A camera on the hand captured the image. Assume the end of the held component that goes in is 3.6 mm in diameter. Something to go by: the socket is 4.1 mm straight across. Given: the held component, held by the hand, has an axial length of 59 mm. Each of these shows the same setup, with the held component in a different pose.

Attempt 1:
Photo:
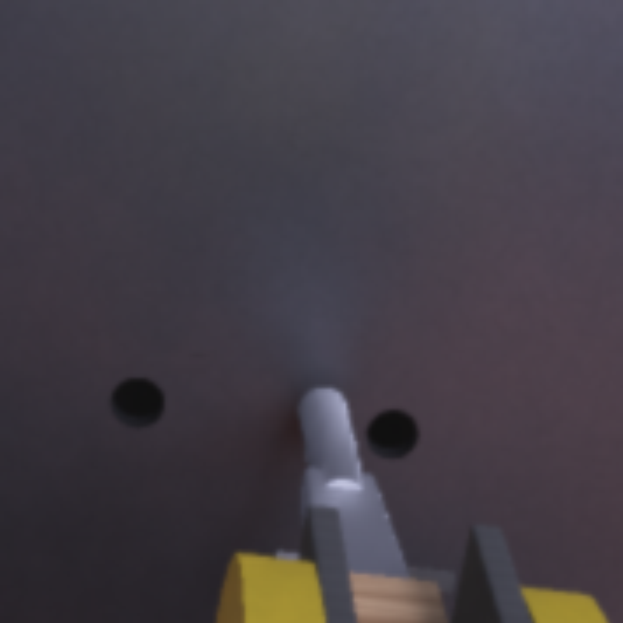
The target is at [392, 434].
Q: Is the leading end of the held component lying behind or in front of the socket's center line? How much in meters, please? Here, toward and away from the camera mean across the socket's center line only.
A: In front, 0.0038 m

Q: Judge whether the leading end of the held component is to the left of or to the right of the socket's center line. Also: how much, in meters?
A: Left, 0.0048 m

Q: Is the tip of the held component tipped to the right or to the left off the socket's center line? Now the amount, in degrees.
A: 0 deg
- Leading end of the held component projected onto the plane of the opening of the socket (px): [321, 402]
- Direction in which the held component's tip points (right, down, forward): [-0.06, -0.41, 0.91]

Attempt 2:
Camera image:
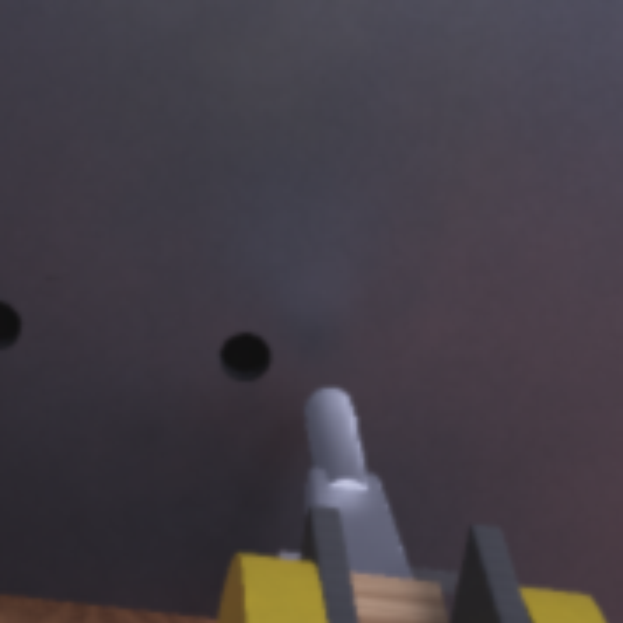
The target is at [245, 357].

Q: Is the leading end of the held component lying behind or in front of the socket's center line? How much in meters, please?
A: Behind, 0.0020 m

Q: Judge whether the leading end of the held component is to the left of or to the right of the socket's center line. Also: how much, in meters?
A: Right, 0.0058 m

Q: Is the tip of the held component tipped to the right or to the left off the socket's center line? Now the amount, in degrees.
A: 0 deg
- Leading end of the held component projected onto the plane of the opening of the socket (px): [321, 371]
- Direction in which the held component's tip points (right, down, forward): [-0.05, -0.41, 0.91]

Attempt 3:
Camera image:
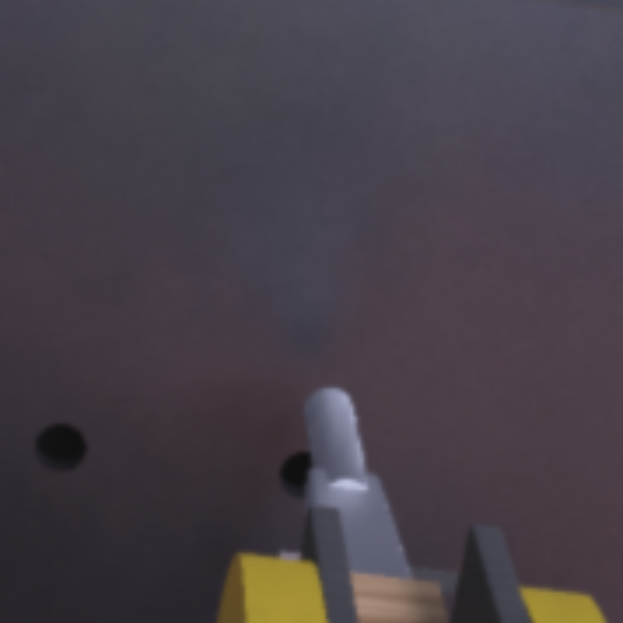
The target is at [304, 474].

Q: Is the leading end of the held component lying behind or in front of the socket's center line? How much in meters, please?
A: In front, 0.0083 m

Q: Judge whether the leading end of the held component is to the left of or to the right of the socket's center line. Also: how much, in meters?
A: Right, 0.0029 m

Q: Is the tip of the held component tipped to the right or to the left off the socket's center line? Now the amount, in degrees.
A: Right, 1 deg
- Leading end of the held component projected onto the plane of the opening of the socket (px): [319, 372]
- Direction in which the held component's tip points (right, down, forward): [-0.05, -0.41, 0.91]
